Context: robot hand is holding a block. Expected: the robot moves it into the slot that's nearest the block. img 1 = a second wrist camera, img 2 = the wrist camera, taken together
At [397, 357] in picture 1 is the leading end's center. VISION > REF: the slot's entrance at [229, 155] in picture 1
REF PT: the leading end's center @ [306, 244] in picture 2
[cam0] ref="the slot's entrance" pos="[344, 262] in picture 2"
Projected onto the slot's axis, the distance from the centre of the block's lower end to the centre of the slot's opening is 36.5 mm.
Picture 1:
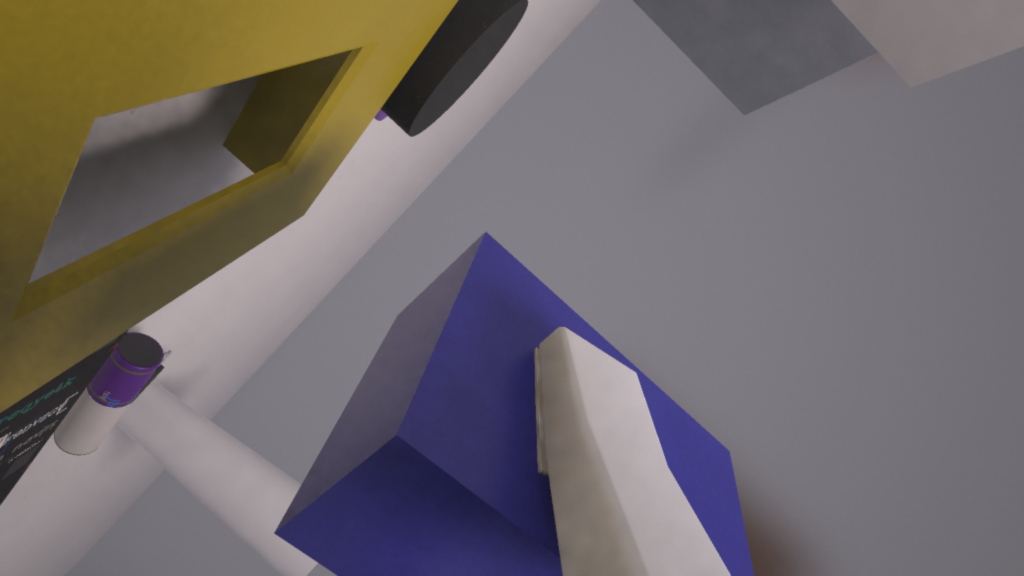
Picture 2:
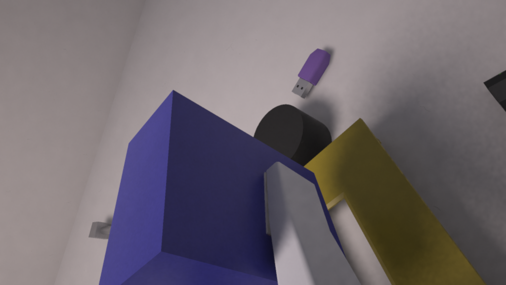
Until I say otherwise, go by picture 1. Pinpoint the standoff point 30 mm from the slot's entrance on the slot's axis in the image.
[392, 300]

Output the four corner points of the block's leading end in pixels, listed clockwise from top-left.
[397, 315], [485, 231], [396, 434], [273, 533]

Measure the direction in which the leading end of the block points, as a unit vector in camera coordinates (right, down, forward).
[-0.73, -0.64, -0.24]

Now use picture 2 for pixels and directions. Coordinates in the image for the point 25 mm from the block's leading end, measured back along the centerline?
[258, 226]

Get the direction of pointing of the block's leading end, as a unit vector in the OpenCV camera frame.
[0.73, 0.42, 0.54]

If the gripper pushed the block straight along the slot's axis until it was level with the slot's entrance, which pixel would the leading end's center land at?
[358, 254]

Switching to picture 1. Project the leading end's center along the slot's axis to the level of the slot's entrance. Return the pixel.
[208, 192]

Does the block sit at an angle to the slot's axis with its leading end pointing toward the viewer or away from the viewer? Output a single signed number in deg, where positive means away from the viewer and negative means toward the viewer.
-7

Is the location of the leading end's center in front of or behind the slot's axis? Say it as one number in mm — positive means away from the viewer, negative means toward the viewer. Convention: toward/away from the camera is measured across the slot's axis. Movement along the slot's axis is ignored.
5

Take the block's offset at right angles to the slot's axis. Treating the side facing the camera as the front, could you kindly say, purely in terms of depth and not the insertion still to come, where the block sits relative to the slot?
Behind it

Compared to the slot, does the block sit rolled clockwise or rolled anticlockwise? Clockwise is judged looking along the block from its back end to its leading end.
Clockwise

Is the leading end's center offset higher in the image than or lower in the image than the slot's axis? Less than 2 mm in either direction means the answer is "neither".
Lower

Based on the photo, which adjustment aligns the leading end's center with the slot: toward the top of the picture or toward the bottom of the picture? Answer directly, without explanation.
Up
